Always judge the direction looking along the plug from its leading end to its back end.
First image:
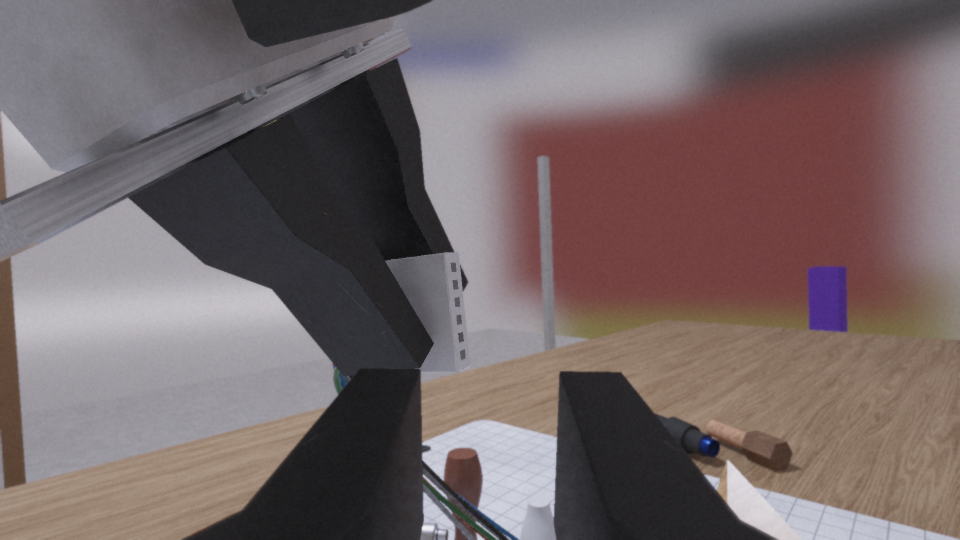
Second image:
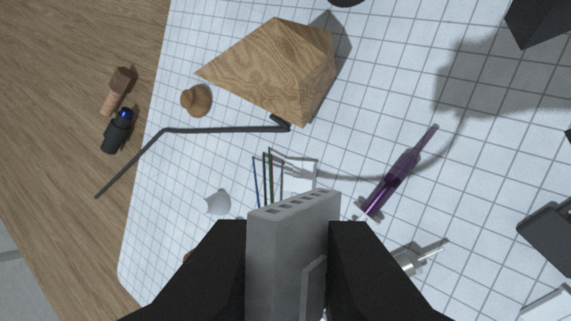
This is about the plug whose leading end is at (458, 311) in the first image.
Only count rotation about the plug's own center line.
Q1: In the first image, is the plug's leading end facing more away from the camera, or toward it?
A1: Toward
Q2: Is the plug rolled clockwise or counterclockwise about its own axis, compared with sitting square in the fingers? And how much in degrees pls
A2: Clockwise, 32°
